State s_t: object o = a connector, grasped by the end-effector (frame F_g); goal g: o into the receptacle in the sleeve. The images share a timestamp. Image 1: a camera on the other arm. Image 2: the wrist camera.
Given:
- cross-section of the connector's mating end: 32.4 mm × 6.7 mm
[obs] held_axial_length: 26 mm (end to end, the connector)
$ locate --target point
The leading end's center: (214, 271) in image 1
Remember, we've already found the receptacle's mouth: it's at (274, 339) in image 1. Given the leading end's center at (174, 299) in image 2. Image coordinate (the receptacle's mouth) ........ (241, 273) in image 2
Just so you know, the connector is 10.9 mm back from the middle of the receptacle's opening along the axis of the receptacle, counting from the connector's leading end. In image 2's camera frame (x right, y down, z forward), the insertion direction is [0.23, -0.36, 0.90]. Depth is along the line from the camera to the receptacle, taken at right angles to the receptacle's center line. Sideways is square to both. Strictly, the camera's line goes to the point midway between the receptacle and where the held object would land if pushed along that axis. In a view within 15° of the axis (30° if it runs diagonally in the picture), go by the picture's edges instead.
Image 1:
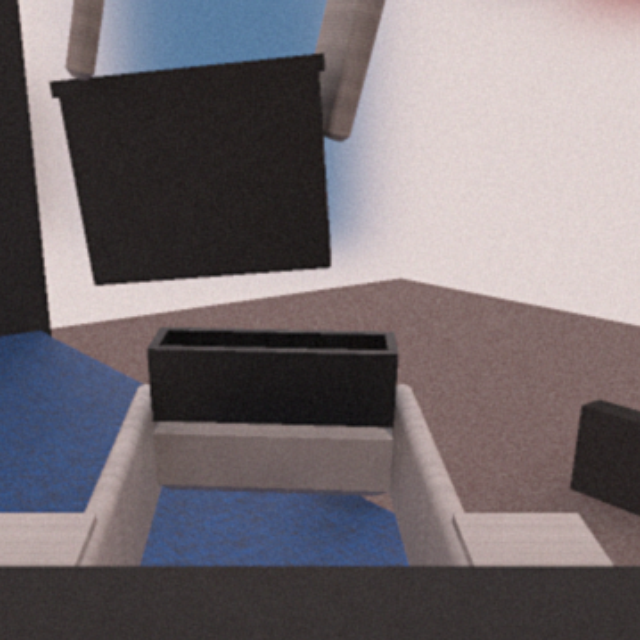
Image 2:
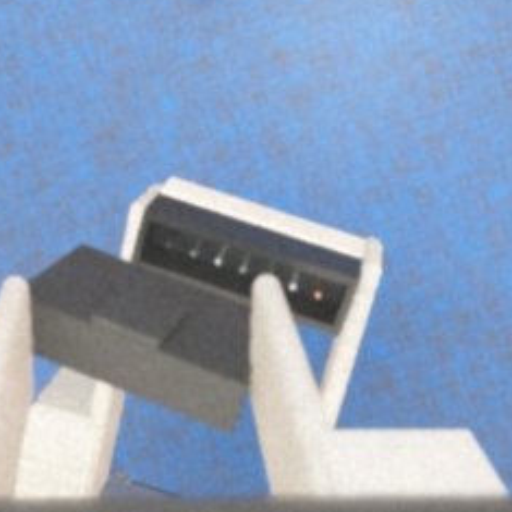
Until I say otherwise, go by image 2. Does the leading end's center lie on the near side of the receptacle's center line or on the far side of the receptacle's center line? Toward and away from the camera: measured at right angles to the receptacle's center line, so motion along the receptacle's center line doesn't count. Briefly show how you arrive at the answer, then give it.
Image 2: leading end at (174, 299), receptacle at (241, 273)
Image 1: leading end at (214, 271), receptacle at (274, 339)
Let g be the gap along the axis, d the offset away from image 2's camera, and s the offset to the right in image 2
s ≈ -7.4 mm
In image 2 it looks 7.6 mm out along the axis: 0.35 g + 0.94 d + 0.06 s = 7.6
In image 1 it looks 9.4 mm out along the axis: 0.95 g - 0.32 d - 0.07 s = 9.4
Solving: g = 10.9 mm, d = 4.5 mm
Final answer: Far side

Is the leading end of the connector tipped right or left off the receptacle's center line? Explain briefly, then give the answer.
Leading end at (174, 299)
20 mm back along its center line: (131, 345)
If it were straight, that would be at (144, 350)
The difference has a component of 13.8 px left
At about 7.5 px/mm, that's 13.8 / 7.5 = 1.8 mm
Its tail end leans asin(1.8 / 20) = 5° that way, so its leading end points right
Final answer: Right

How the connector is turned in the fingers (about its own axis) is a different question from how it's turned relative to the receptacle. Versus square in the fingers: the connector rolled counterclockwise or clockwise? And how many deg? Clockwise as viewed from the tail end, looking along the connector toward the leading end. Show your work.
Across its leading end, its midline runs from (77, 262) to (275, 337)
Square in the fingers, that would run from (75, 289) to (280, 310)
So it's rolled about 16° clockwise
Final answer: Clockwise, 16°
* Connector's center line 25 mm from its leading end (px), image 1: (189, 75)
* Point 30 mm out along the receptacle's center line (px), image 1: (273, 122)
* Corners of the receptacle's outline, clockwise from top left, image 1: (167, 329), (385, 334), (388, 350), (158, 345)
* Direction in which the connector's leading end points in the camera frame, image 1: [0.09, 0.91, 0.41]
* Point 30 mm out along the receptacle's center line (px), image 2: (209, 346)
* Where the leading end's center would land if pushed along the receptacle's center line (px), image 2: (188, 276)
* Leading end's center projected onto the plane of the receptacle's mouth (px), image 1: (216, 346)
